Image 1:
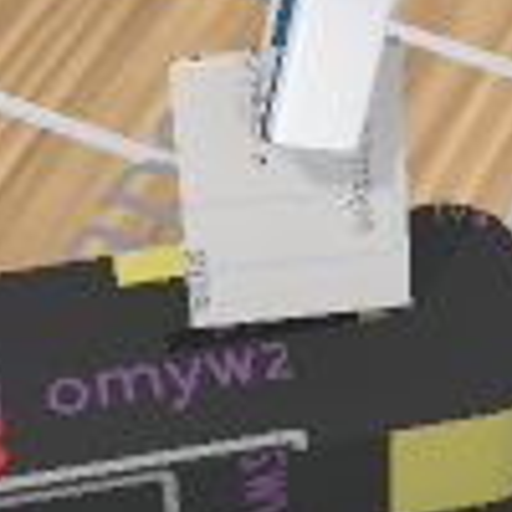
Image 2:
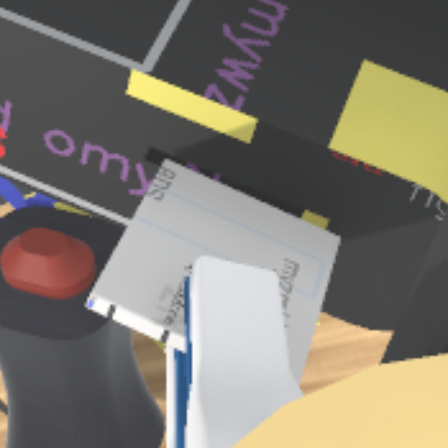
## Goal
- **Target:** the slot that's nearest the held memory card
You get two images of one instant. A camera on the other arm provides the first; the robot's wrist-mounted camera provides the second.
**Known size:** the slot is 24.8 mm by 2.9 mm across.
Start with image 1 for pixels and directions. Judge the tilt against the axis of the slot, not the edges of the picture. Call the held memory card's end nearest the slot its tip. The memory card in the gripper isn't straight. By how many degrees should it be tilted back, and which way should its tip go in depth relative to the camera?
19°, tip away from the camera

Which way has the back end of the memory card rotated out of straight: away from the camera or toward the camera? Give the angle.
Away from the camera, 19°

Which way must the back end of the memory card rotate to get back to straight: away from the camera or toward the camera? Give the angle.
Toward the camera, 19°

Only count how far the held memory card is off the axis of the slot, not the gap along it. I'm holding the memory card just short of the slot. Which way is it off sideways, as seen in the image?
Right.

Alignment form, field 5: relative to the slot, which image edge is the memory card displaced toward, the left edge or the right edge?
Right edge

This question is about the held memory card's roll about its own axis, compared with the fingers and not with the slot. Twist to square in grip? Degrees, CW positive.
-4°

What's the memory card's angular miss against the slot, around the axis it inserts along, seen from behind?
4 degrees clockwise
